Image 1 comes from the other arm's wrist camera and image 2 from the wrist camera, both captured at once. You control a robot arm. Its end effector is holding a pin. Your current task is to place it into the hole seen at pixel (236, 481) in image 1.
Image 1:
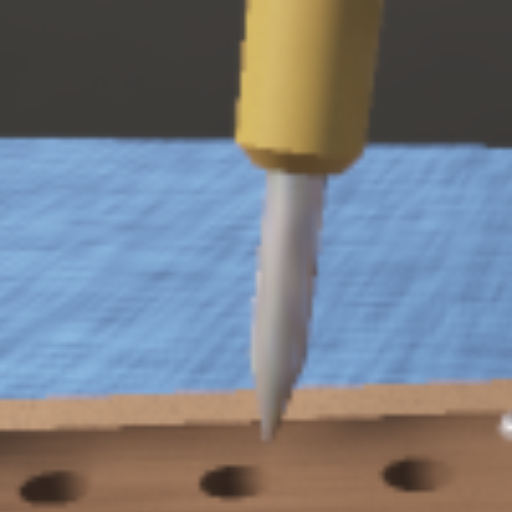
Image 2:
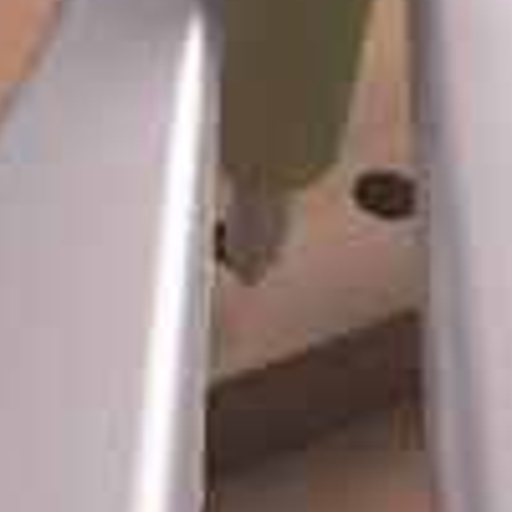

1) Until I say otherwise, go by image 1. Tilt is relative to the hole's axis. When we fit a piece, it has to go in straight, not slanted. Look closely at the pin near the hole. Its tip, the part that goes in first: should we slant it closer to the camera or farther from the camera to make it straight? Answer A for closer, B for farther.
B

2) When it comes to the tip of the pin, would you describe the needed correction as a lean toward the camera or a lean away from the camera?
Away

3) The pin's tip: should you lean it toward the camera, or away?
away

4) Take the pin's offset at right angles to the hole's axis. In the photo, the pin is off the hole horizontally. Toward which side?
The right side

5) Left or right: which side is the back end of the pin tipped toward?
Right

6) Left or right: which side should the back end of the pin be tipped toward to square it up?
Left

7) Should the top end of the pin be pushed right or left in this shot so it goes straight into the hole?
Left.

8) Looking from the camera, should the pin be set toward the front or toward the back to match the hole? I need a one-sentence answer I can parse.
It should be set toward the front.
